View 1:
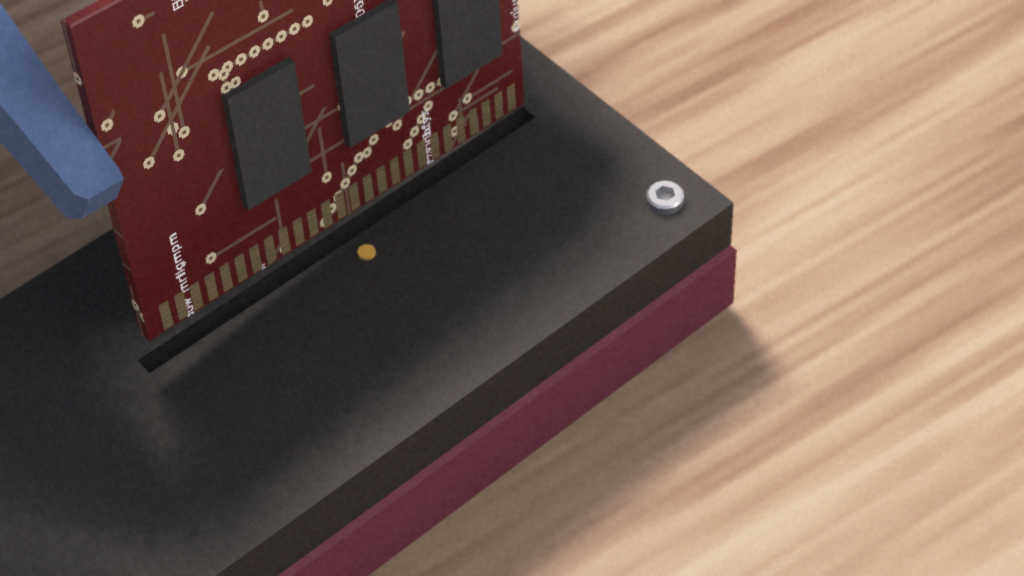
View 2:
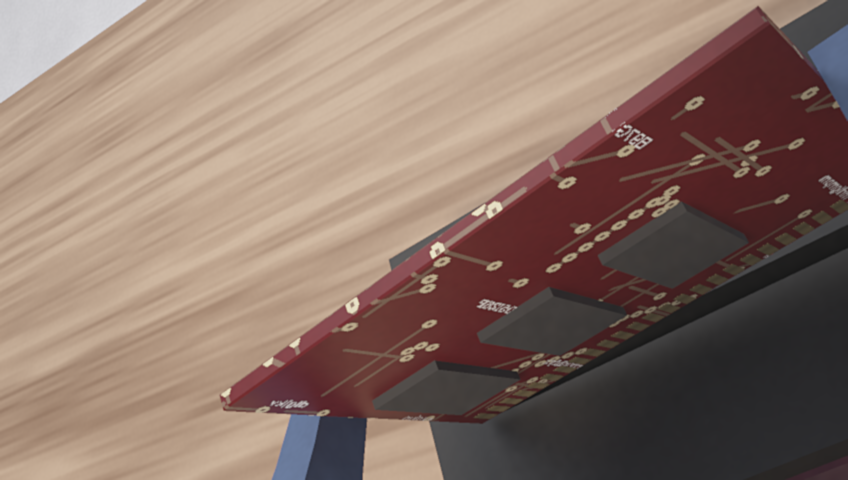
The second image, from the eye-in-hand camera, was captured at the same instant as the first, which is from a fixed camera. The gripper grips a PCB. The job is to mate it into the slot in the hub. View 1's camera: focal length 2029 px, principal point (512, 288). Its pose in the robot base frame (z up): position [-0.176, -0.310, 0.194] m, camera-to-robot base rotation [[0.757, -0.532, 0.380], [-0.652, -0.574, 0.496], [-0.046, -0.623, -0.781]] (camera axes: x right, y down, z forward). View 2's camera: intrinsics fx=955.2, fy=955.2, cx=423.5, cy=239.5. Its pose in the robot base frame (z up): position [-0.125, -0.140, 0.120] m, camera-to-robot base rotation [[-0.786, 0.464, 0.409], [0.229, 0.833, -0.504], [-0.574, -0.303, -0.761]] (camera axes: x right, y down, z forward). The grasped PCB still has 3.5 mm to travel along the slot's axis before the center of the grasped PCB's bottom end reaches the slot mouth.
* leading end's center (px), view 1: (343, 213)
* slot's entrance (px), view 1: (345, 233)
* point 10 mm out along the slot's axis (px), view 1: (335, 174)
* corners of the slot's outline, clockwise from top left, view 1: (137, 360), (522, 106), (535, 117), (149, 373)
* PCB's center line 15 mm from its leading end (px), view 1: (327, 108)
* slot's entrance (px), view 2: (681, 316)
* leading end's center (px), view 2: (668, 307)
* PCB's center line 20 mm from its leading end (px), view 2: (580, 281)
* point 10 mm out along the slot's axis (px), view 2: (646, 292)
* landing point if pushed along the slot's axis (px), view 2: (680, 315)
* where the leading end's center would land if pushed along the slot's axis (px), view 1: (346, 233)

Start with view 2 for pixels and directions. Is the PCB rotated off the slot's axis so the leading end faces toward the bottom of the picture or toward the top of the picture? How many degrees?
7 degrees up

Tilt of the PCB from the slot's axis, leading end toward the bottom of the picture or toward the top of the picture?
up

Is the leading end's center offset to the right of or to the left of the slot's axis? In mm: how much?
0.1 mm left

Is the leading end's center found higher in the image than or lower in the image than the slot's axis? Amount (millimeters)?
0.1 mm higher

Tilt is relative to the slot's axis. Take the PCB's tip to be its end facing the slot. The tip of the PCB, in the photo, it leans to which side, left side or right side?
right

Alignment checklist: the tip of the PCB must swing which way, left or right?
left

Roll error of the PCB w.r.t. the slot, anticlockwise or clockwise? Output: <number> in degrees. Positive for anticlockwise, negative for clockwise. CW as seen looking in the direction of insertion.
3

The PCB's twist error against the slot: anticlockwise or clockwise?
The twist error is anticlockwise.
